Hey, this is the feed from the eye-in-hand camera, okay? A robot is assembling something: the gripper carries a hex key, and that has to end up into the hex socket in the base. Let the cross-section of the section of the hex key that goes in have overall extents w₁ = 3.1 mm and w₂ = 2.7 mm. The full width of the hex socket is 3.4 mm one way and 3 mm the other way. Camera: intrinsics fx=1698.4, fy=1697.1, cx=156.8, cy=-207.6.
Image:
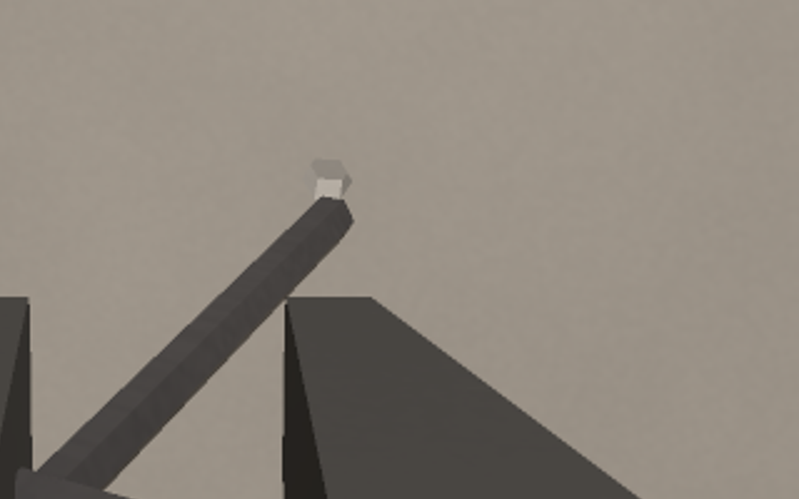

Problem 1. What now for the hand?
Swing the hex key's tail end 17.0° to the right, pivoting on its tip. Shift the hex key 0.8 mm to the left and 1.3 mm nearer to the camera. Then push it straight in.
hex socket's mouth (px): (327,180)
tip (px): (333,216)
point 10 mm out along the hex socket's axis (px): (316,242)
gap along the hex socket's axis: 2.7 mm
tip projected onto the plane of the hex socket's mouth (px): (335,199)
